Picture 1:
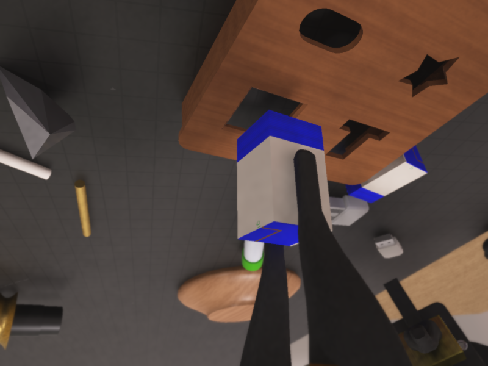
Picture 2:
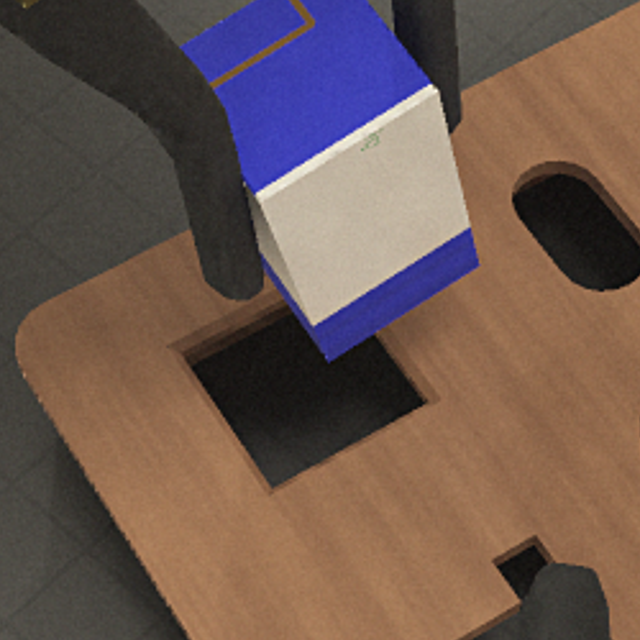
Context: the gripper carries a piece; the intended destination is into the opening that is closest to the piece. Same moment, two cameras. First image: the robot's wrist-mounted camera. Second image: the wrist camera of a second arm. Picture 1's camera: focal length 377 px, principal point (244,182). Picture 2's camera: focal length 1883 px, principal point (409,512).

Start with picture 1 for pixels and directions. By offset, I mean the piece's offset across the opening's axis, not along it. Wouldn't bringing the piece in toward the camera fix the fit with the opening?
No

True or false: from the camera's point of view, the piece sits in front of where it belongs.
True

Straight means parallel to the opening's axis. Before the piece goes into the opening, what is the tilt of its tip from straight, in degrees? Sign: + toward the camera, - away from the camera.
+8°

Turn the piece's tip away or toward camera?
away

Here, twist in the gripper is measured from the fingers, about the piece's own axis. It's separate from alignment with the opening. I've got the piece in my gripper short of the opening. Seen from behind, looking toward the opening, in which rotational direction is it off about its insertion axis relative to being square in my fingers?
Clockwise

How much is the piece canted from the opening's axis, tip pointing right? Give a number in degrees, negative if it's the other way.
7

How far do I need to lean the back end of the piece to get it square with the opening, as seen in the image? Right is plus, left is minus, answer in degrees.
7°
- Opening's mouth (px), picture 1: (263,117)
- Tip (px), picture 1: (277,132)
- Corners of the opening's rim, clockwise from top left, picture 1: (252,89), (303,105), (272,140), (224,128)
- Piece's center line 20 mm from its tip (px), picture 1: (281,196)
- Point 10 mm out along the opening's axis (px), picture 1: (267,141)
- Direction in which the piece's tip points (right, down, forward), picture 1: [-0.01, -0.92, 0.39]
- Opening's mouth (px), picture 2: (303,372)
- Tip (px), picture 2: (358,251)
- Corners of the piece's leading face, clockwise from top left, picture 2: (239,235), (386,144), (480,267), (329,363)
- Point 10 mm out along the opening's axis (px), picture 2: (299,322)
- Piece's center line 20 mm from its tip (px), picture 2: (320,143)
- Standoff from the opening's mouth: 13 mm
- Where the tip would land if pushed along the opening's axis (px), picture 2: (360,322)
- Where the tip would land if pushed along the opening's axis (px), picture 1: (271,98)

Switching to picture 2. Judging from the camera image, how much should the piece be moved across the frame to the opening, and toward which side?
6 mm toward the left
